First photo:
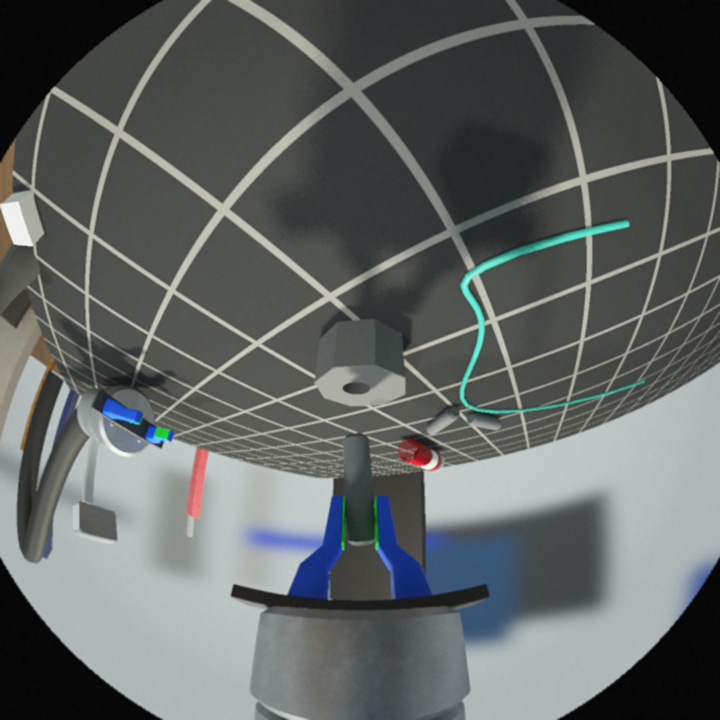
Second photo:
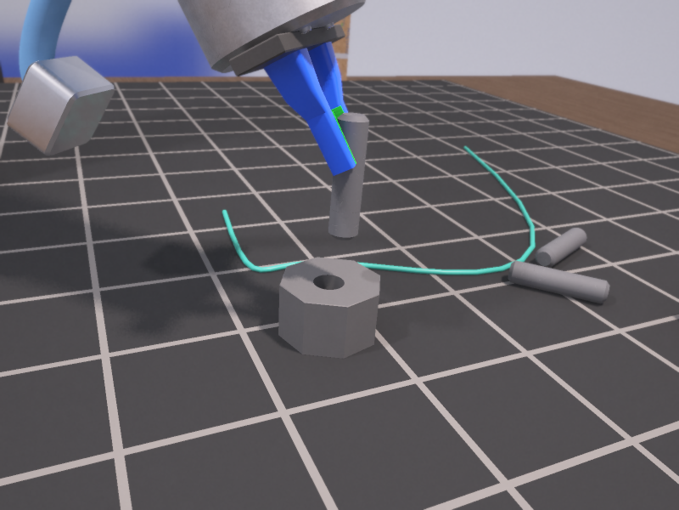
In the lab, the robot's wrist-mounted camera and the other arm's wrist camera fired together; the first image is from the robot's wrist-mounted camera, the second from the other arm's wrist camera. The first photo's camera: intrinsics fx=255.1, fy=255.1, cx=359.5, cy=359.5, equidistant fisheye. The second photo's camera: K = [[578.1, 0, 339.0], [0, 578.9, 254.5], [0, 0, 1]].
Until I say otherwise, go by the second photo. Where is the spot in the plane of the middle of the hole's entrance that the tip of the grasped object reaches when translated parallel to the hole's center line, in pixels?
x=339, y=283
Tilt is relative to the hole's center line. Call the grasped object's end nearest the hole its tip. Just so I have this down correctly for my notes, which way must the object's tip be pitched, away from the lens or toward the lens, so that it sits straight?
Away
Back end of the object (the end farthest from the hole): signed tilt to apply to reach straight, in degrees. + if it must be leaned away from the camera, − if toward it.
-4°
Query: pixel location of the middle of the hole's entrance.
x=328, y=282
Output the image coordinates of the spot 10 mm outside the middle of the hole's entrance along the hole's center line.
x=330, y=262
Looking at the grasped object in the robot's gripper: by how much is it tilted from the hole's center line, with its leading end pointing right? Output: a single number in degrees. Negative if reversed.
-1
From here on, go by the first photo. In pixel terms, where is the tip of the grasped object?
x=355, y=435
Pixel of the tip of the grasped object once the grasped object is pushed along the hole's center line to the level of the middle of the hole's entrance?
x=357, y=392
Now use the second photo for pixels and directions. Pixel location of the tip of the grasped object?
x=342, y=236
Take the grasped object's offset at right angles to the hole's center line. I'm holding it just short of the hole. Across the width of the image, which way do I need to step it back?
To the left.
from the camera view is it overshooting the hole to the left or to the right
to the right
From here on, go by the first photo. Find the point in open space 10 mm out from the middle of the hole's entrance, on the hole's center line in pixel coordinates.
x=355, y=407
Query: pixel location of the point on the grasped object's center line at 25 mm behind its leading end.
x=358, y=486
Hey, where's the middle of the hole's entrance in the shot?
x=356, y=388
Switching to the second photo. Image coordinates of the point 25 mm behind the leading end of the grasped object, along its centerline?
x=347, y=180
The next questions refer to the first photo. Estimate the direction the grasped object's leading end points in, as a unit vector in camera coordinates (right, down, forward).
[-0.05, -0.84, 0.54]
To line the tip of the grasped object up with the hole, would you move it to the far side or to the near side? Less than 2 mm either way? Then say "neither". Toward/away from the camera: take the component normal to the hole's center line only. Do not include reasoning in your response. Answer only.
near side
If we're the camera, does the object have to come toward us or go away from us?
toward us
